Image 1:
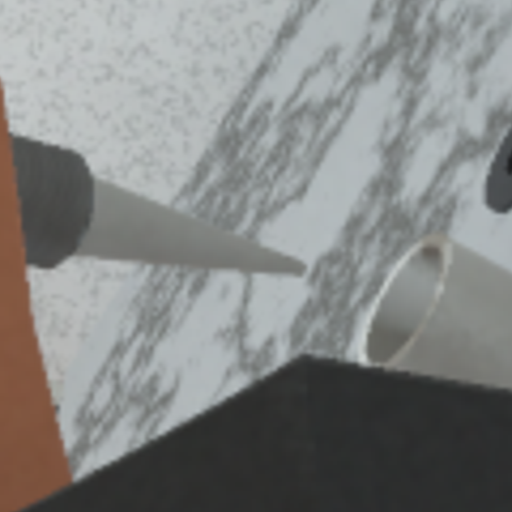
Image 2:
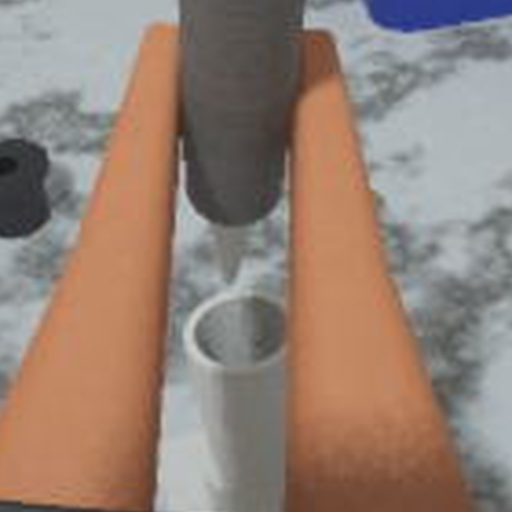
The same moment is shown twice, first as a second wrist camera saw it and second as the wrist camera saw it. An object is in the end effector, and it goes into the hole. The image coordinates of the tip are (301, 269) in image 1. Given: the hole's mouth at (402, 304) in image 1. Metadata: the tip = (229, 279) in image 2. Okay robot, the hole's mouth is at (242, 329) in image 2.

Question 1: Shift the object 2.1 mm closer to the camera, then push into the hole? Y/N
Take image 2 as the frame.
No. That move goes the wrong way. Tilt the object's rear end 4.9° left and 25.0° farther from the camera, pivoting on its tip. Move the object 2.1 mm farther from the camera. Then push it straight in.
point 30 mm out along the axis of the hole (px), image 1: (150, 169)
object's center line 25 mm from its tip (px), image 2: (233, 194)
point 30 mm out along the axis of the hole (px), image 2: (212, 162)
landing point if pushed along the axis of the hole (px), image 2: (240, 340)
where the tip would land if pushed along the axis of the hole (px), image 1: (399, 321)

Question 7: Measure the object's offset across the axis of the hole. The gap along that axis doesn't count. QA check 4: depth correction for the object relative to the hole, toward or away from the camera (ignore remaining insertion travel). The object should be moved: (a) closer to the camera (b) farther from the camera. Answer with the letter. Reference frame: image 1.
b

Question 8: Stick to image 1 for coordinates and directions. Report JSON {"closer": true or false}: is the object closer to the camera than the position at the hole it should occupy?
{"closer": true}

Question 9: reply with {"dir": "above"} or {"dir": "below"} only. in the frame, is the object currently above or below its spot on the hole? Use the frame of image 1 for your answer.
{"dir": "below"}
